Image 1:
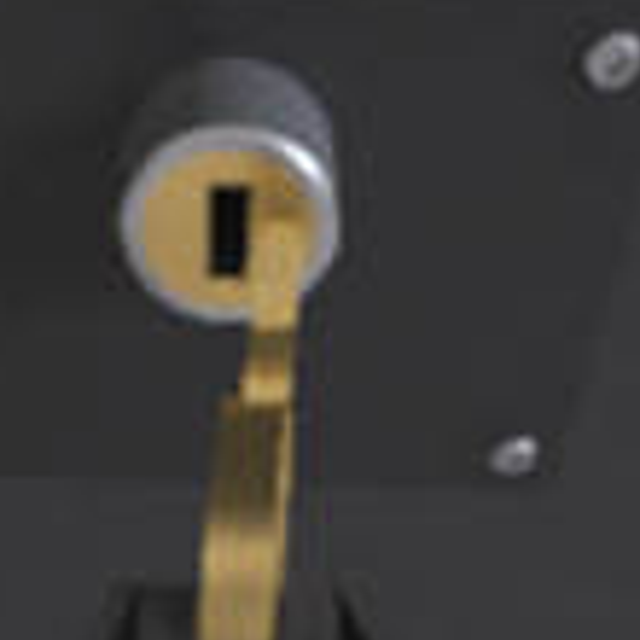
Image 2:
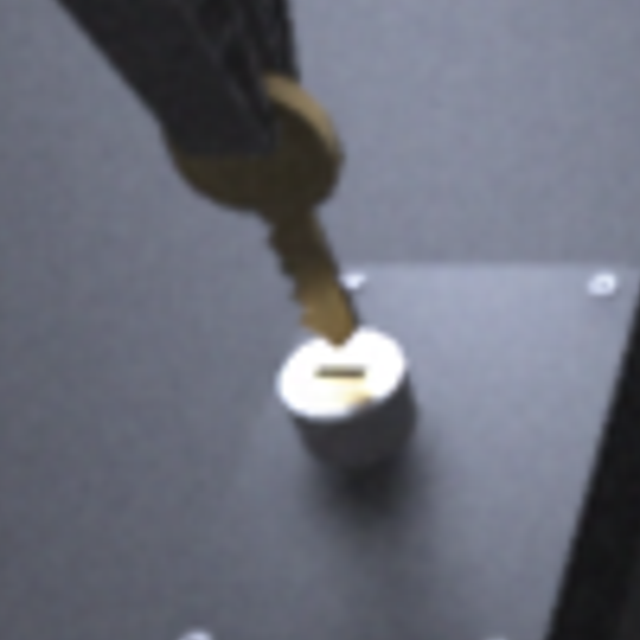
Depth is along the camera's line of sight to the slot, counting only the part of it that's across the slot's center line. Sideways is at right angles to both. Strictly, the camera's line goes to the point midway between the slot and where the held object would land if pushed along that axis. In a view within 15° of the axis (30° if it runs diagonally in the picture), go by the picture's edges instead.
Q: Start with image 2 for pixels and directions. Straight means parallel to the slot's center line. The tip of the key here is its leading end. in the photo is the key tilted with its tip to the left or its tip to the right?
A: right

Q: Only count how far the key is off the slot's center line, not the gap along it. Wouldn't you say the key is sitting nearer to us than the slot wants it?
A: No

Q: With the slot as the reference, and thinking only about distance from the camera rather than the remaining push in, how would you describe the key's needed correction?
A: Closer to the camera

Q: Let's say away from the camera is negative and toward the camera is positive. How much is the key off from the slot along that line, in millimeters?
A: -4.3 mm

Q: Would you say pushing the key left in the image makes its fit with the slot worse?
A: No

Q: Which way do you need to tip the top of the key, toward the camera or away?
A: away
